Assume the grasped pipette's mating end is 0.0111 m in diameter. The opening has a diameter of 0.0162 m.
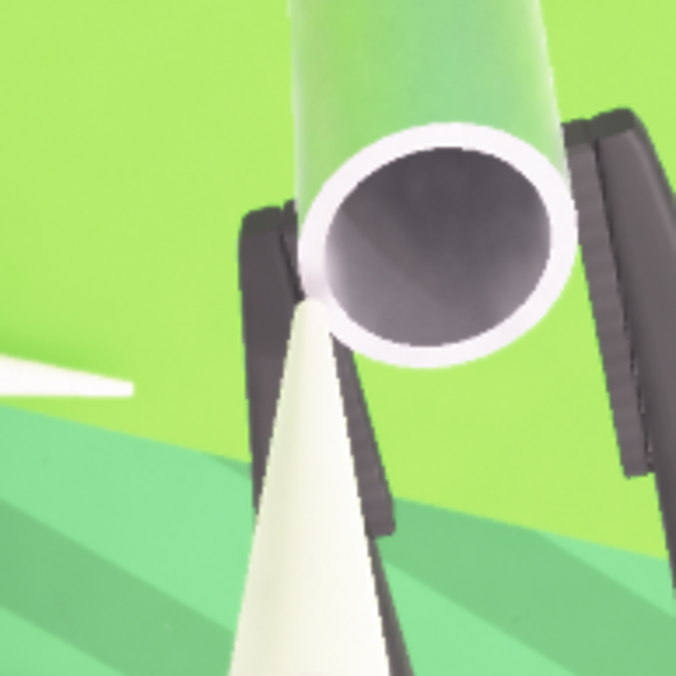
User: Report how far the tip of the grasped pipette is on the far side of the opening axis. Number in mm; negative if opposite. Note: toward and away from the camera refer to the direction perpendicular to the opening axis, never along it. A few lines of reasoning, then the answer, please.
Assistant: Tip at [310, 312], opening at [436, 250]
Gap along the axis ≈ 1.6 mm
Pushed straight in, it lands at [309, 299]
Its miss has a component of 32.6 px to the far side
Scale that way ≈ 11.99 px/mm
Offset = 32.6 / 11.99 = 2.7 mm
Answer: 2.7
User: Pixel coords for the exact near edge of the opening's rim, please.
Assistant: [431, 148]
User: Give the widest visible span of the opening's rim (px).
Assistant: 231
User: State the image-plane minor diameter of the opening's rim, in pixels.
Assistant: 194
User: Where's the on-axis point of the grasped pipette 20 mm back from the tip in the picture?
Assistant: [309, 481]
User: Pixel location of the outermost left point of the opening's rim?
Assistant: [323, 264]
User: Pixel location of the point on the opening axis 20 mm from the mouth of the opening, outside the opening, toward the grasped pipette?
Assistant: [453, 416]
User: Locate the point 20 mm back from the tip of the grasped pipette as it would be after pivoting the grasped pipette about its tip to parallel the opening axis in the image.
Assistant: [316, 479]
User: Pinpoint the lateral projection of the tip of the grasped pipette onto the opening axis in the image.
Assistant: [438, 263]
